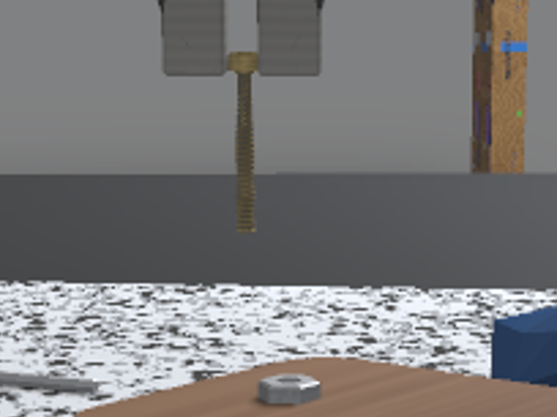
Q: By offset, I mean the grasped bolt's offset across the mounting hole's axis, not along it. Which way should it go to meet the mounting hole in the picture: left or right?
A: Right
